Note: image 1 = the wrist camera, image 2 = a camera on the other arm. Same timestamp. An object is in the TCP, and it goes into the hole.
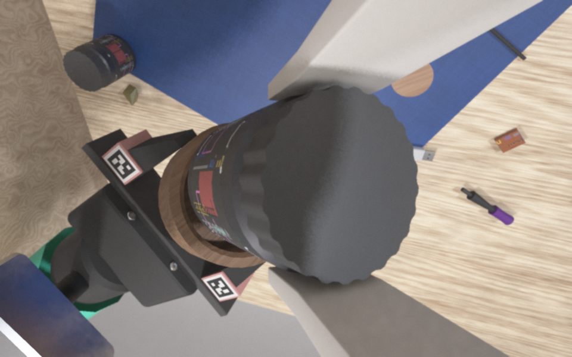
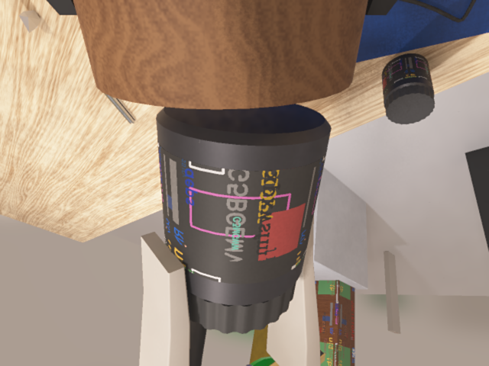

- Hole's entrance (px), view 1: [244, 193]
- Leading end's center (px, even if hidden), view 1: [247, 182]
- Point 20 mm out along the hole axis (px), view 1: [265, 189]
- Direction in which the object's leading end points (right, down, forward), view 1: [-0.48, 0.00, 0.88]
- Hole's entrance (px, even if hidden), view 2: [226, 72]
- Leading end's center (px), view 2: [245, 110]
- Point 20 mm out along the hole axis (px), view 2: [228, 144]
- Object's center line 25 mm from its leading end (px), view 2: [239, 189]
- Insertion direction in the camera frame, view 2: [0.00, -0.85, -0.53]
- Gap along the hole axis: 0.98 cm
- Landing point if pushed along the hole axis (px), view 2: [245, 72]
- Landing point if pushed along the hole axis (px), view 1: [238, 184]
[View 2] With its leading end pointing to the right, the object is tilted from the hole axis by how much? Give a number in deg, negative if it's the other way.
4
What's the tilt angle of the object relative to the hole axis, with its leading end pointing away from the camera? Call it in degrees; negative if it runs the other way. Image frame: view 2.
5
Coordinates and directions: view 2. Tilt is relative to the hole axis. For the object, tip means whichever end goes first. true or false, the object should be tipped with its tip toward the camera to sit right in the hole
true
